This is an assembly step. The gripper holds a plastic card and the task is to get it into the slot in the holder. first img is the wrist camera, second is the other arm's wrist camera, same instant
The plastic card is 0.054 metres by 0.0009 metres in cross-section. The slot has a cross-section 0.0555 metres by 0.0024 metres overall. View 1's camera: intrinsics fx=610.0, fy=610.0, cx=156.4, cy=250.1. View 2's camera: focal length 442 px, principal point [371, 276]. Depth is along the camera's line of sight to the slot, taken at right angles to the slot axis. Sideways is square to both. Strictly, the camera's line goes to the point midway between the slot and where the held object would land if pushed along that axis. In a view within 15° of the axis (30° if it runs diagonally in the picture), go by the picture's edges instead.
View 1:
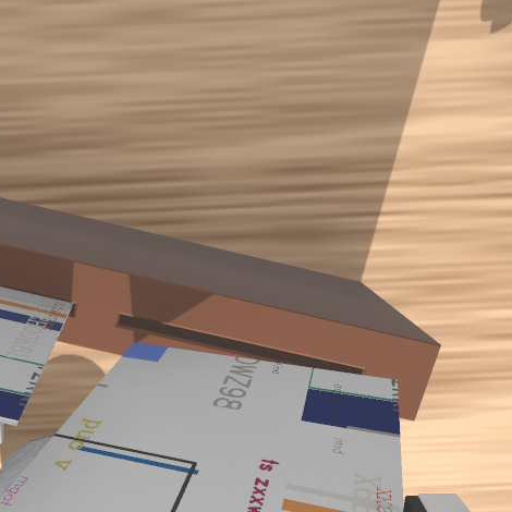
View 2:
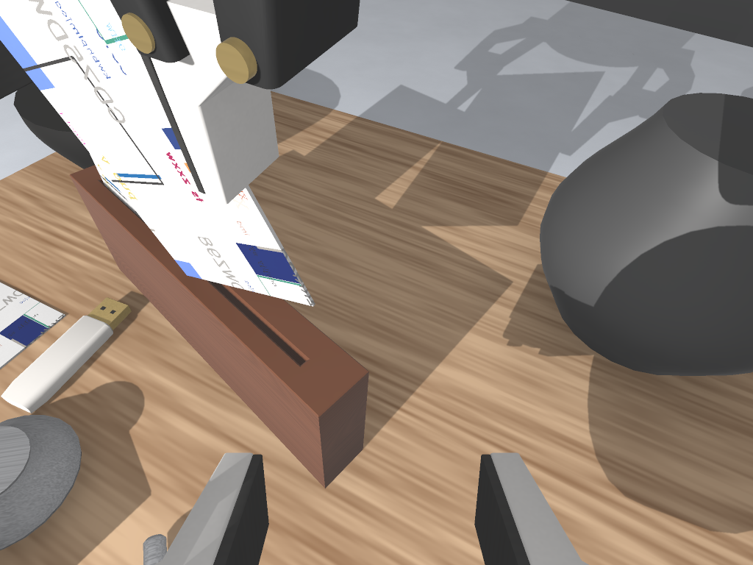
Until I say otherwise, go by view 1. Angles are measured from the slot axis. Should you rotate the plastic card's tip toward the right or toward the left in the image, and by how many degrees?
Toward the left, 20°
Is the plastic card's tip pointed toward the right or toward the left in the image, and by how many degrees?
Toward the right, 20°
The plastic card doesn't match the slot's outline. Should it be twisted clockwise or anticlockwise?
clockwise
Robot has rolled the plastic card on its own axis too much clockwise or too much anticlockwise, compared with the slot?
anticlockwise
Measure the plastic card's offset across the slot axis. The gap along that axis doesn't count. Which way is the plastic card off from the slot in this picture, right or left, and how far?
Right, 1.9 mm
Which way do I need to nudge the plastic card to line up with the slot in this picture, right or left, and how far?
Left, 1.9 mm
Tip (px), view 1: [256, 361]
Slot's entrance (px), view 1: [241, 347]
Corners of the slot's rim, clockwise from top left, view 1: [120, 314], [363, 370], [360, 379], [117, 324]
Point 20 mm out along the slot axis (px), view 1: [256, 386]
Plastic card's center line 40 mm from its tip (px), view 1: [206, 485]
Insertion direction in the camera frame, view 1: [0.00, -0.21, 0.98]
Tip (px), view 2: [244, 288]
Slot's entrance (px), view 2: [243, 306]
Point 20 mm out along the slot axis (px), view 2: [231, 260]
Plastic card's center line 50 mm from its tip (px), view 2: [134, 129]
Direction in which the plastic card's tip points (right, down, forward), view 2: [0.29, 0.71, 0.64]
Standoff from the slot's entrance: 9.0 mm
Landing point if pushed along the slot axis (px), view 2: [249, 308]
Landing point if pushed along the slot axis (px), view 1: [250, 345]
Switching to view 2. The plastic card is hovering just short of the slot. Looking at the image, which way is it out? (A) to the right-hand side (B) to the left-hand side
A
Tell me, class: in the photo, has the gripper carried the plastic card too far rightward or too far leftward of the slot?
It has carried it too far rightward.
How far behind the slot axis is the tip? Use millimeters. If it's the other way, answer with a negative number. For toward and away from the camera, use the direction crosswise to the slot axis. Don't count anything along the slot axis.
-1.1
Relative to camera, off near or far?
Near
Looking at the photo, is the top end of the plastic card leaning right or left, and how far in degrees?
Left, 17°
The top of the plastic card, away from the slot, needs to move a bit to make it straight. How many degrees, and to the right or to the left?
17° to the right
